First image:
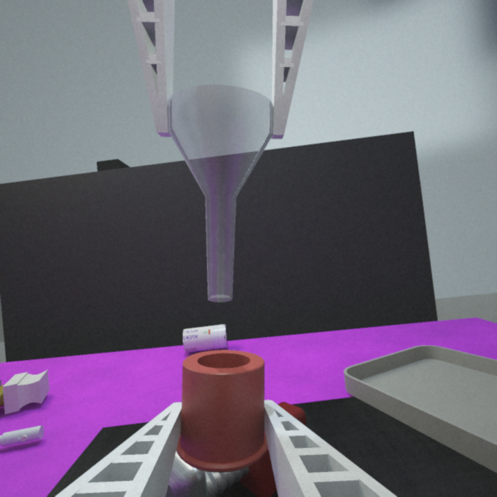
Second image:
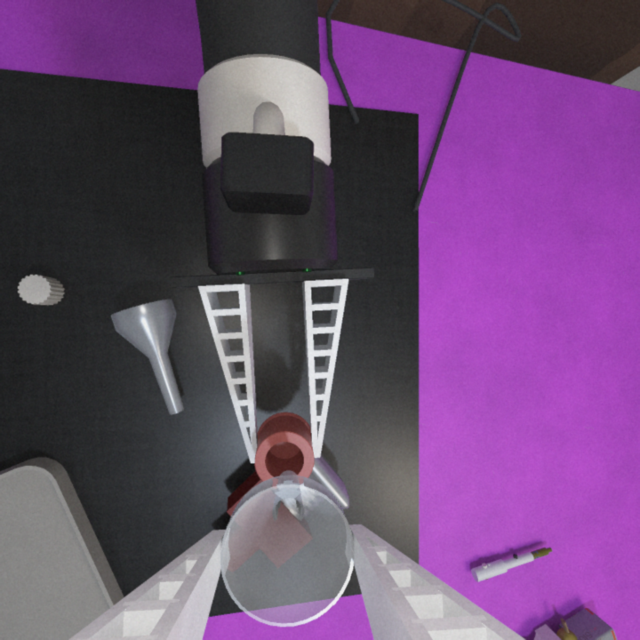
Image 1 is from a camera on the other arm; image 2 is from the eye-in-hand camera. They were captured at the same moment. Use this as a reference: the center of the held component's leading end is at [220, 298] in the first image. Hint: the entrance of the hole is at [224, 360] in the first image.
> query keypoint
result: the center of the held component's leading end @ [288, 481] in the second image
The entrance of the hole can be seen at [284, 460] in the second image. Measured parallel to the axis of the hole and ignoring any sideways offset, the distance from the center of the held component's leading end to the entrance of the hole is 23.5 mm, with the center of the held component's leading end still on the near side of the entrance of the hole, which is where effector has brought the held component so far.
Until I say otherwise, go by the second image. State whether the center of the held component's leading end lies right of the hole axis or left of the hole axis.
Right
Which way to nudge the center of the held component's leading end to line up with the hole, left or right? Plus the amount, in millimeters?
1.9 mm left
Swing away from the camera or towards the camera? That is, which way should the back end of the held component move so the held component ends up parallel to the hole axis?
Away
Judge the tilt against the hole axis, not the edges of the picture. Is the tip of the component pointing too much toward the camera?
No
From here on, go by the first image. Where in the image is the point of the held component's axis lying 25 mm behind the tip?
[220, 235]
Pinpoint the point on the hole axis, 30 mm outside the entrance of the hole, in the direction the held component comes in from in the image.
[225, 282]
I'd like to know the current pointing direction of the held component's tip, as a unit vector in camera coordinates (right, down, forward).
[-0.02, 1.00, 0.09]
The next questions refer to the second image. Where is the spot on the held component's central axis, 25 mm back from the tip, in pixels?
[288, 498]
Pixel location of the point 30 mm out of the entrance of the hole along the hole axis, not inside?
[284, 488]
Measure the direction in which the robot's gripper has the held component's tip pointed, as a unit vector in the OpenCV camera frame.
[-0.08, 0.12, 0.99]
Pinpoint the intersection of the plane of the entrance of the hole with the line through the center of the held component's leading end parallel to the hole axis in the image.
[288, 460]
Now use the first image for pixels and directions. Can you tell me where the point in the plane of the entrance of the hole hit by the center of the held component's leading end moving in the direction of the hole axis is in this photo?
[219, 360]
